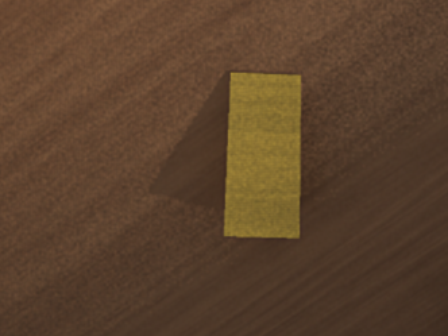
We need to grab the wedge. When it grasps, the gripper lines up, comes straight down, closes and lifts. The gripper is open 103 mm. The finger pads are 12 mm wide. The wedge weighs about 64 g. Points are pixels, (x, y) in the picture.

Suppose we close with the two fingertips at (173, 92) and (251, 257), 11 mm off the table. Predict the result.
It slips out as the fingers close.
